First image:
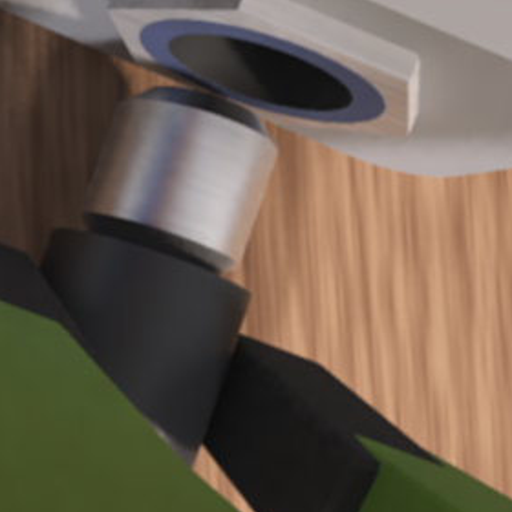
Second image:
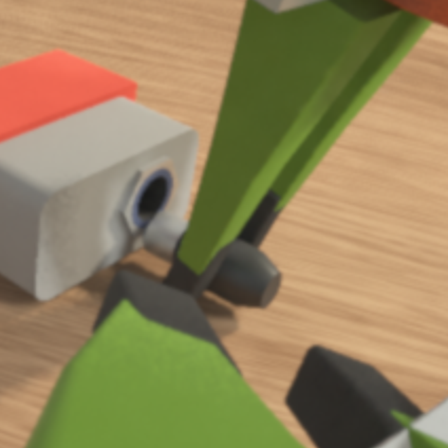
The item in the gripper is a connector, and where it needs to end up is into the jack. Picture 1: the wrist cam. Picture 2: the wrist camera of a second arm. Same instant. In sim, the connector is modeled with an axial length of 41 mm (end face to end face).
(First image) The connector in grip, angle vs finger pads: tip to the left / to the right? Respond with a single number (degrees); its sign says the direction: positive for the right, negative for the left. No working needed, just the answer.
0.0

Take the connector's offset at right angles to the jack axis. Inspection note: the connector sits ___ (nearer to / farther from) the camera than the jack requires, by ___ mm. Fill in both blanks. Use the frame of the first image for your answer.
Farther from, 9.2 mm

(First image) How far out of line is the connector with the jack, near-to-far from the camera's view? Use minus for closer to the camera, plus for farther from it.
+9.2 mm

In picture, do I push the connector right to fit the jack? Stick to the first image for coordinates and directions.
Yes

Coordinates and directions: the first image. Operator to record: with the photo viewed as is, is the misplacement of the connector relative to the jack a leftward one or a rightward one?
Leftward

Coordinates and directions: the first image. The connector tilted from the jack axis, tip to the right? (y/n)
No

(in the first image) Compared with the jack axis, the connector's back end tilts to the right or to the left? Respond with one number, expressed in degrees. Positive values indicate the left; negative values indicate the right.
-2.4

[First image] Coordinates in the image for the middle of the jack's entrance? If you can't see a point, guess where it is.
x=257, y=73

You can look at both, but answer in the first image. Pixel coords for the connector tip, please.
x=203, y=107

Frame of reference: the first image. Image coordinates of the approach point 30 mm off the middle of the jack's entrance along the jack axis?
x=112, y=440

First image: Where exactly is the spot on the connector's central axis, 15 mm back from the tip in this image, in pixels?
x=145, y=274

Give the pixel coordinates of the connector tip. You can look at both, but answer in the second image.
x=152, y=228

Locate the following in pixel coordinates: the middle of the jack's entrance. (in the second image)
x=152, y=198

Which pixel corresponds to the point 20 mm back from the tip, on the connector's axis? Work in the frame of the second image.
x=209, y=258

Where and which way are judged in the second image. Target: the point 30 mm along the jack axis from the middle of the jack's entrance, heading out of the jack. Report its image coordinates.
x=238, y=244

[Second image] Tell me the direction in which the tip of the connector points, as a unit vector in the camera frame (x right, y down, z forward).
[-0.72, -0.42, 0.54]

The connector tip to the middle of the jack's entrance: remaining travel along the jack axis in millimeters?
1.4 mm

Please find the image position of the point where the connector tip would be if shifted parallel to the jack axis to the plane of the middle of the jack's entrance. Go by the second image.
x=148, y=226

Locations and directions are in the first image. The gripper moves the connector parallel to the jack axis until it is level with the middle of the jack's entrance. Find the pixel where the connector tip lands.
x=209, y=91

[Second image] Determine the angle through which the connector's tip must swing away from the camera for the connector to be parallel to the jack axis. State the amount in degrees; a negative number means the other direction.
1.7

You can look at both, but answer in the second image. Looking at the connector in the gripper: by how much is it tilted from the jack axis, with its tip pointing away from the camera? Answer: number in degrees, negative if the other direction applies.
-1.7
